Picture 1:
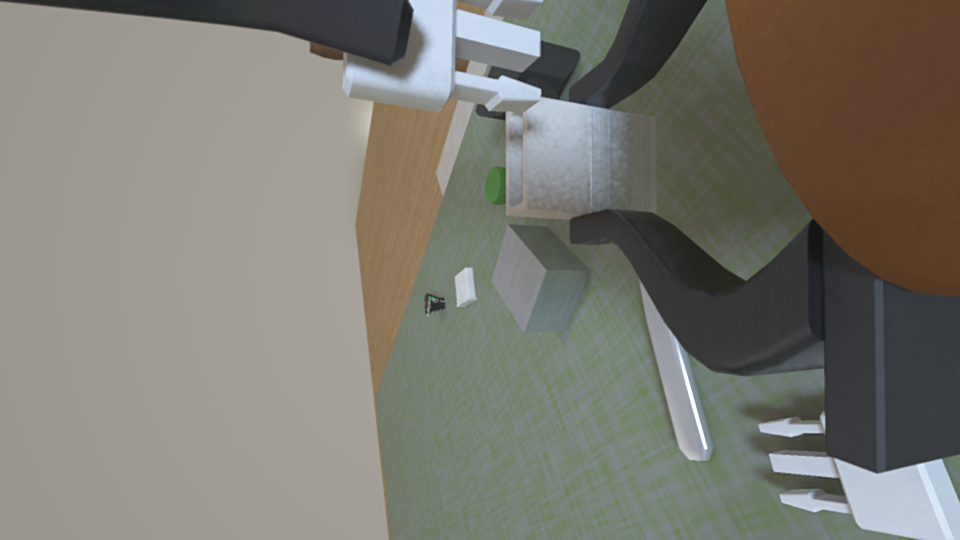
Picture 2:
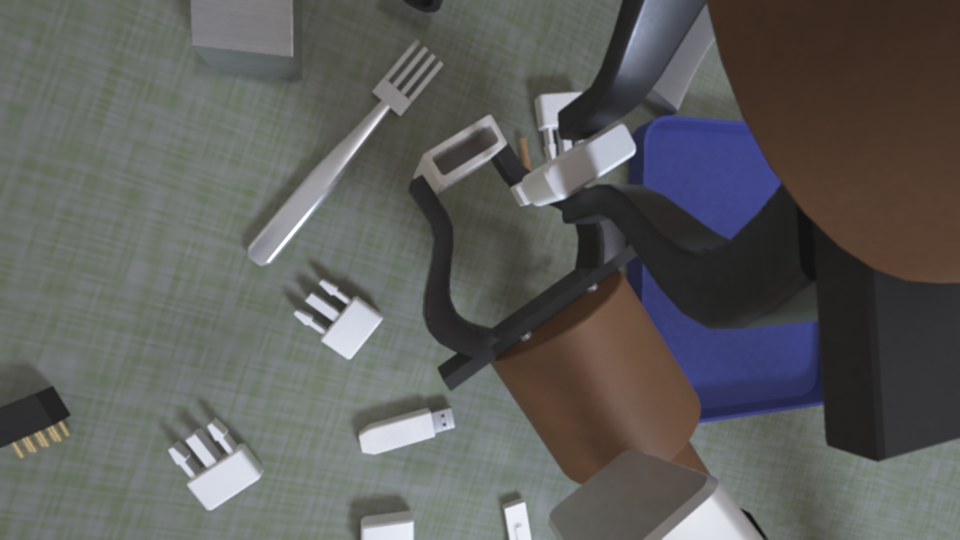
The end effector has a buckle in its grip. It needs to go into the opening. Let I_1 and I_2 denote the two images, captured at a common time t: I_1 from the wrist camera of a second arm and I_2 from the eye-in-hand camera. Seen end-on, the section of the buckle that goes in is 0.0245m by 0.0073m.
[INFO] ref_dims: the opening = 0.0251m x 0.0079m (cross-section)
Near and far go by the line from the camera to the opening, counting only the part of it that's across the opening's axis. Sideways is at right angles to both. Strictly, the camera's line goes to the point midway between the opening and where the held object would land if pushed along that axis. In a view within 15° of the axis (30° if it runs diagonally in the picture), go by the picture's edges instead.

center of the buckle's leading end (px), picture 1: (532, 53)
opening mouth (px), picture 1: (515, 157)
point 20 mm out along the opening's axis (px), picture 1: (443, 149)
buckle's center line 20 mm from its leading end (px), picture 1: (439, 30)
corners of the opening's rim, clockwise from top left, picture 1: (509, 115), (522, 105), (523, 202), (509, 207)
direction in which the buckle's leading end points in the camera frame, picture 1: [0.92, 0.02, 0.38]
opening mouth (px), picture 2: (466, 149)
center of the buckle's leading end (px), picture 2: (540, 182)
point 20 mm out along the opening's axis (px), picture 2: (479, 133)
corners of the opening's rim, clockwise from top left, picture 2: (430, 157), (488, 122), (500, 141), (442, 176)
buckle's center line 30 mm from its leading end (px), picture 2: (581, 164)
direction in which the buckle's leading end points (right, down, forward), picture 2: [-0.25, -0.03, 0.97]
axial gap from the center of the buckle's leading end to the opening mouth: 8.1 mm
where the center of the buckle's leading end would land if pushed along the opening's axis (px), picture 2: (531, 185)
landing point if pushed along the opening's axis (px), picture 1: (566, 60)
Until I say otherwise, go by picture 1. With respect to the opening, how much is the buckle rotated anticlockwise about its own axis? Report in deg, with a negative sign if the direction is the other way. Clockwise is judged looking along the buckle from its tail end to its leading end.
-1
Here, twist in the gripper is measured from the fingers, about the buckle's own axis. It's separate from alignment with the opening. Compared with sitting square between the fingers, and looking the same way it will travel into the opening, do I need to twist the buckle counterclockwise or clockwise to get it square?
clockwise
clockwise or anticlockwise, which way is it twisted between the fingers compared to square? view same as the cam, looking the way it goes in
anticlockwise
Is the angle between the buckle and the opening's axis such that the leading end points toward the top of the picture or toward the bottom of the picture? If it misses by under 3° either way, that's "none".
none
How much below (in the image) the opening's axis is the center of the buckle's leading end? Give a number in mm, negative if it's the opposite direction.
-22.9
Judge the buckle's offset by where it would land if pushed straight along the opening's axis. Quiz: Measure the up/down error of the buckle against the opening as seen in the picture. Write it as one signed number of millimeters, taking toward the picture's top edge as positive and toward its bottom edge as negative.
+22.9 mm
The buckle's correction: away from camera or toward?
Away from the camera.
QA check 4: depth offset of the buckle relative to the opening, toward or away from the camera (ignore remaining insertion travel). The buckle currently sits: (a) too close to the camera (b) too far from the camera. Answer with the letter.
a
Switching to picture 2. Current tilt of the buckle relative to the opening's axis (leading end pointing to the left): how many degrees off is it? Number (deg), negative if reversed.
1
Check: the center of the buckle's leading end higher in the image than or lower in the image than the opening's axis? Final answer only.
lower
